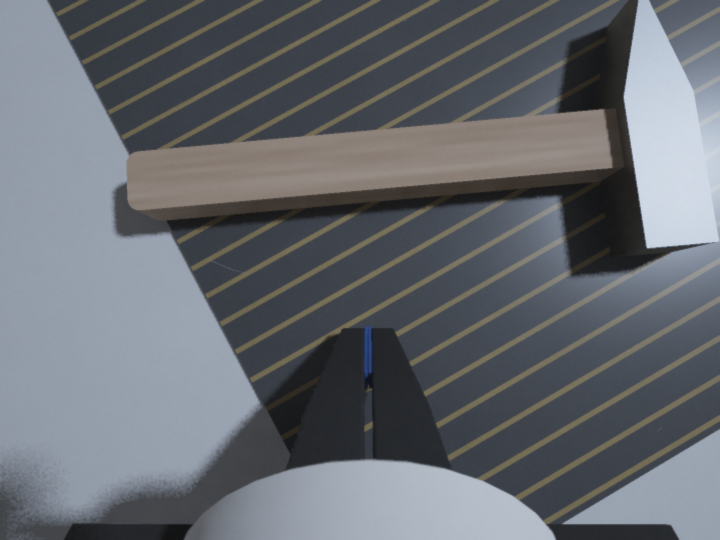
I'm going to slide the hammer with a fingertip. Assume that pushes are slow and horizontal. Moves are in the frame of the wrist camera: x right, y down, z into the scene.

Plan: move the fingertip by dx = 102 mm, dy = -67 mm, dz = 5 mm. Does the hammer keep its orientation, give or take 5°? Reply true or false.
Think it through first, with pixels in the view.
The push goes from [367, 334] to [664, 138].
In the view, it goes mostly right.
The center of mass is at [614, 151]. Projected to the push's height, it's at [606, 157].
The push's line passes below the center of mass.
Pushing right, below the center of mass, turns it counterclockwise.
Answer: false
